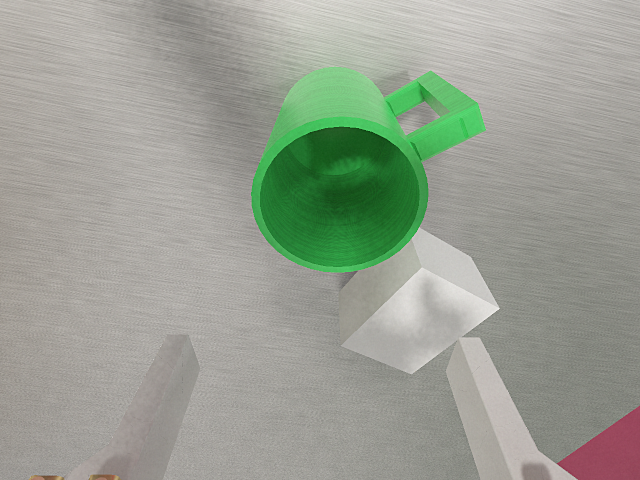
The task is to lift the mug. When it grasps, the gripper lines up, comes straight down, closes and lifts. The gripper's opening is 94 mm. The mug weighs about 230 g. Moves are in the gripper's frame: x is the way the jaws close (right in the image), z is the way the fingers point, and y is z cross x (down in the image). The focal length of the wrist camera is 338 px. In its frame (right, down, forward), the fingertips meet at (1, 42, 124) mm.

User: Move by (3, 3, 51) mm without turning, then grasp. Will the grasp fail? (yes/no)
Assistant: yes

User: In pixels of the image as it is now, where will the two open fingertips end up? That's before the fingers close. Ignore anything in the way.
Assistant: (234, 268) and (425, 270)

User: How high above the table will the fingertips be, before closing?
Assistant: 99 mm

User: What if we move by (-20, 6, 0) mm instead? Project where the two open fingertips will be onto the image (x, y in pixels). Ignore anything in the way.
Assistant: (147, 362) and (395, 365)

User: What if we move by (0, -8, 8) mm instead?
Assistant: (196, 322) and (449, 324)
